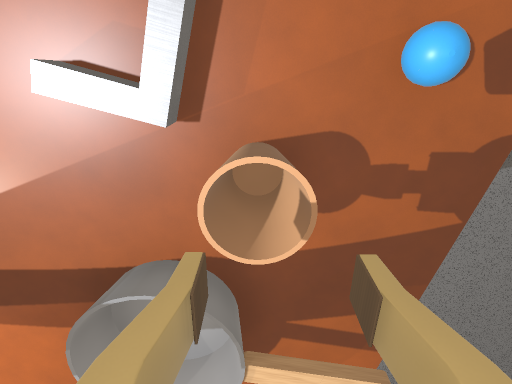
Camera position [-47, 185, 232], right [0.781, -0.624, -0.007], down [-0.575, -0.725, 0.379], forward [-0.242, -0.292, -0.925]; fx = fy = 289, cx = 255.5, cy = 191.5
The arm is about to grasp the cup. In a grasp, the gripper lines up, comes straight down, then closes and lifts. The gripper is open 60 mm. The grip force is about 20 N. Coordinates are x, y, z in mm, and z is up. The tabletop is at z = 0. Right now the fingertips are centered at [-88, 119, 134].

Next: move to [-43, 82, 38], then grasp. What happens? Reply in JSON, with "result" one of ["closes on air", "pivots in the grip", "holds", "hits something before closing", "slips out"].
{"result": "hits something before closing"}

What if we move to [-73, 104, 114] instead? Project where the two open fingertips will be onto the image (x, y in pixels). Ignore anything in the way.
[258, 251] and [383, 253]

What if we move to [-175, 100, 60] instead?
[152, 285] and [233, 286]
